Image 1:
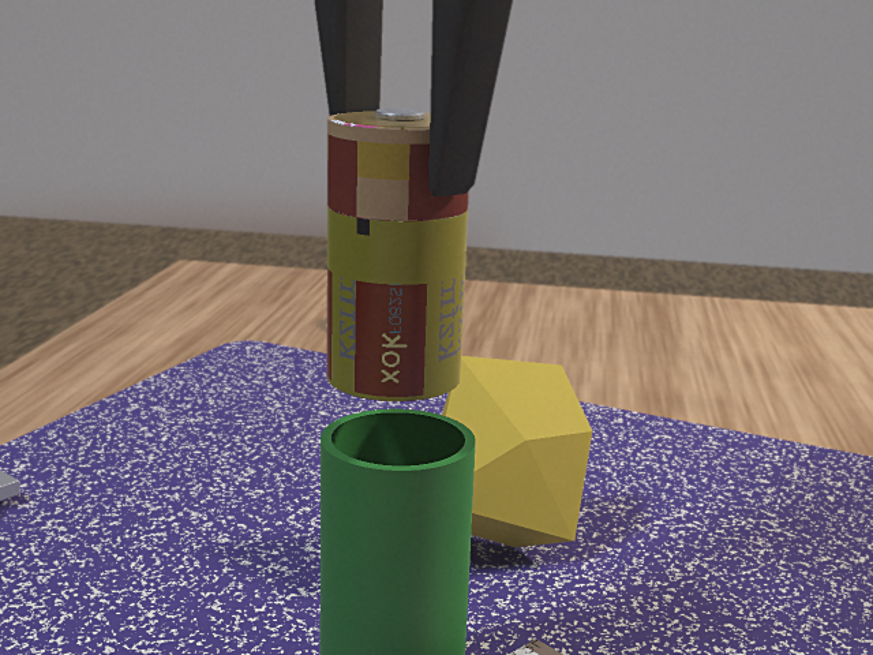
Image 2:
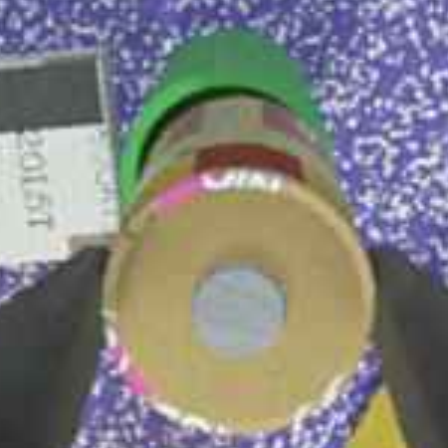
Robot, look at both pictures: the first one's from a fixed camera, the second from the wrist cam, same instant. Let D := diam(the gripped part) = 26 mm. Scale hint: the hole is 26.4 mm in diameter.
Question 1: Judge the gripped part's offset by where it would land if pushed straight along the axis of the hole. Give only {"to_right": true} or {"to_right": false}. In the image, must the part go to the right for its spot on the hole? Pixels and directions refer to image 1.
{"to_right": true}

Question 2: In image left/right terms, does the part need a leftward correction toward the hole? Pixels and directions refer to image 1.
No

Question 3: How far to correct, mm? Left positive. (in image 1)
-1 mm

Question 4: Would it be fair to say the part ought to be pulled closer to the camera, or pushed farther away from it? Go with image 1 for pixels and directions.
pulled

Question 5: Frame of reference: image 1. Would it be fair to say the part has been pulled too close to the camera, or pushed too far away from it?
pushed

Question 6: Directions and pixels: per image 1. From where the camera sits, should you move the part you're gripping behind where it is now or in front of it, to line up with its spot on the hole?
In front
